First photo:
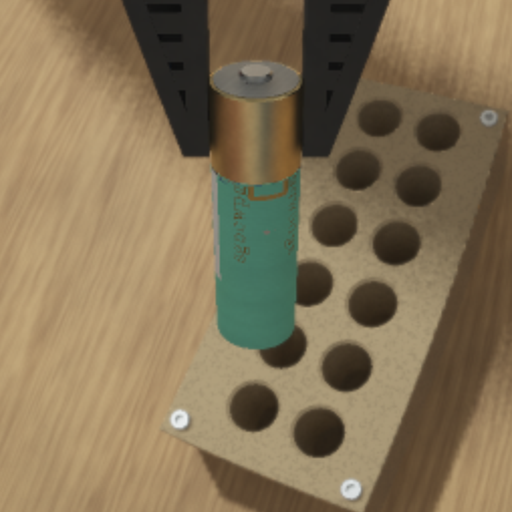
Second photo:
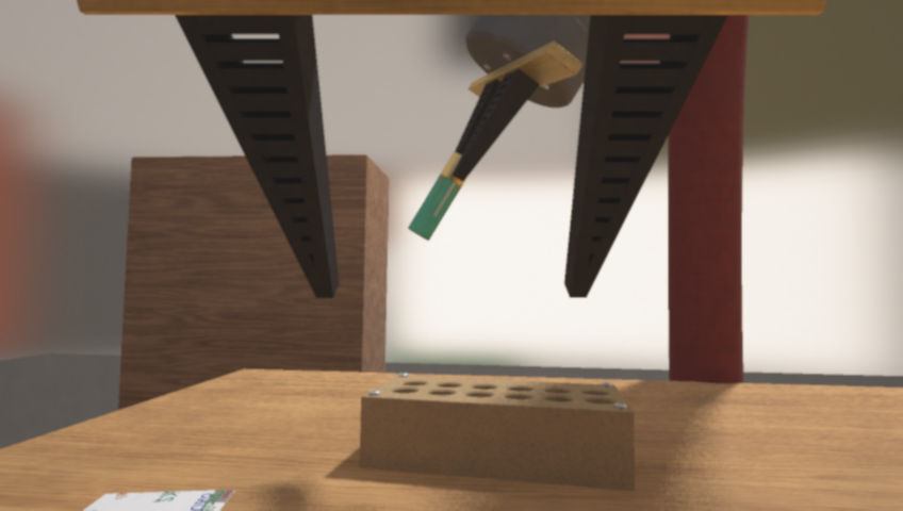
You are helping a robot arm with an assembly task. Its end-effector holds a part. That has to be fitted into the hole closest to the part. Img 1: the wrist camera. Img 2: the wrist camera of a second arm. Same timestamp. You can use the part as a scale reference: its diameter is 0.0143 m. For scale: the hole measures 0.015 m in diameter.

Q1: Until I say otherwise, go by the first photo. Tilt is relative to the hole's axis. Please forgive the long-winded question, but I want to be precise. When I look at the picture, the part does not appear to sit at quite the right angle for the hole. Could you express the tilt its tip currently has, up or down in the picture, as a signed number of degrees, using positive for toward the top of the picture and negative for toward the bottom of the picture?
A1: -28°
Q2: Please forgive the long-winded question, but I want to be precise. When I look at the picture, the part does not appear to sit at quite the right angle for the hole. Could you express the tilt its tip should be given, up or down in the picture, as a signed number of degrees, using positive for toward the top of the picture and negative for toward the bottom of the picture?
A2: +28°
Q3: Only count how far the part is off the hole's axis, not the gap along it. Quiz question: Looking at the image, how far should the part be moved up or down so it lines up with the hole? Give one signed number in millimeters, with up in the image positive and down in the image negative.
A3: -5.4 mm
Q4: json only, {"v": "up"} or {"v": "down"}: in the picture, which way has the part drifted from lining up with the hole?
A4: {"v": "up"}
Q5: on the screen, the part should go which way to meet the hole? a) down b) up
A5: a
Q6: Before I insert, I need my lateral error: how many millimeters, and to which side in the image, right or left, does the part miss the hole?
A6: 4.1 mm, right
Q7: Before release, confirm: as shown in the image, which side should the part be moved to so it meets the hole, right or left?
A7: Left
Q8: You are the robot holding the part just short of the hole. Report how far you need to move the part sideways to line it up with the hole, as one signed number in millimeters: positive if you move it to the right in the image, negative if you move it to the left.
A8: -4.1 mm
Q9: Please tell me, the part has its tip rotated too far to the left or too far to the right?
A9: Too far to the left.
